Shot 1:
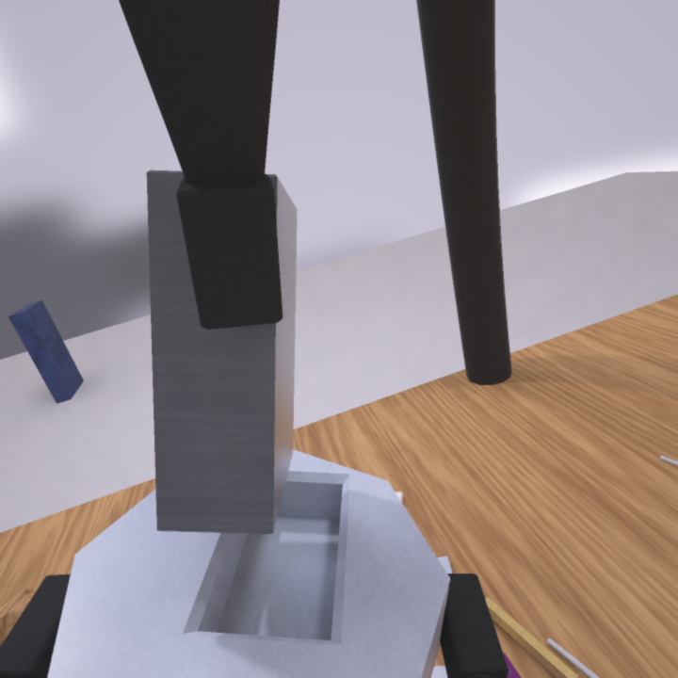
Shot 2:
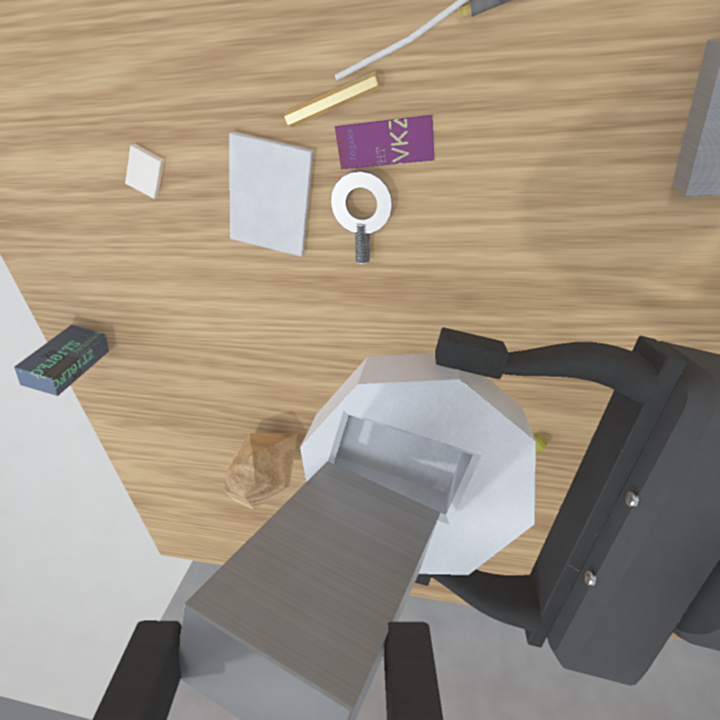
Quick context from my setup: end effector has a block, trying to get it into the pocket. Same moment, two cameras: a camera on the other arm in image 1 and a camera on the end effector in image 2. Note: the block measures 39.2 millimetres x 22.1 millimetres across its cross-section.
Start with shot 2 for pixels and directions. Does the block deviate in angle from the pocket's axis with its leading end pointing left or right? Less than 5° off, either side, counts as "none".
right
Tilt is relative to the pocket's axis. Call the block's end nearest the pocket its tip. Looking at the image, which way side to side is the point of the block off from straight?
Right
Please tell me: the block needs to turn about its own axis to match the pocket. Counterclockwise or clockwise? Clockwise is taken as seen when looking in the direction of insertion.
clockwise
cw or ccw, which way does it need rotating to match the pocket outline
cw
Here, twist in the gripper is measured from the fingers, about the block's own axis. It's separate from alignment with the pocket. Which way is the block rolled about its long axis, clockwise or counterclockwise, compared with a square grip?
clockwise
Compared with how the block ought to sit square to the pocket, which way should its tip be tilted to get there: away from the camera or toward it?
Toward it
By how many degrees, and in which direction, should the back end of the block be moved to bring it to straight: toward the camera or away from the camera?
3°, away from the camera
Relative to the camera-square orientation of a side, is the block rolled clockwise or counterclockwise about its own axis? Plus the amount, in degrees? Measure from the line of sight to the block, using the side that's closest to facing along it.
14° counterclockwise
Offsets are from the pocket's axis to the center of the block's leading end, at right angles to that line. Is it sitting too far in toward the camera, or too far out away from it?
Too far out away from it
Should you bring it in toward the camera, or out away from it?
In toward the camera
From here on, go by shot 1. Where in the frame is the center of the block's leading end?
[237, 486]
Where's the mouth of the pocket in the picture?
[282, 538]
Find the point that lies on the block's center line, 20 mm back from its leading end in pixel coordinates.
[237, 403]
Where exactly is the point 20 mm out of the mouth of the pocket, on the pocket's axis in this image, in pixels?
[279, 470]
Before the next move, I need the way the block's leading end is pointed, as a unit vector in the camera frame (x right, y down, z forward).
[-0.03, 0.99, 0.14]
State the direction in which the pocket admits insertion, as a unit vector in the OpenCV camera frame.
[-0.02, 0.92, 0.40]
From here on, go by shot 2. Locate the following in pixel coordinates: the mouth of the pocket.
[398, 469]
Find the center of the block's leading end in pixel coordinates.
[374, 512]
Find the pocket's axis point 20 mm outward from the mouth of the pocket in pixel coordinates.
[393, 507]
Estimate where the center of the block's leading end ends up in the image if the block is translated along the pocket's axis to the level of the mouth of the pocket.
[378, 491]
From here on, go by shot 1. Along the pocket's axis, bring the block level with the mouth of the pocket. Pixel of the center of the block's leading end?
[241, 522]
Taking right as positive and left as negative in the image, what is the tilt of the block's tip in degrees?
-4°
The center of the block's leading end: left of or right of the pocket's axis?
left
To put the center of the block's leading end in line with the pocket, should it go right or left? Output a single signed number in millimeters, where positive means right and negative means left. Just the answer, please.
9
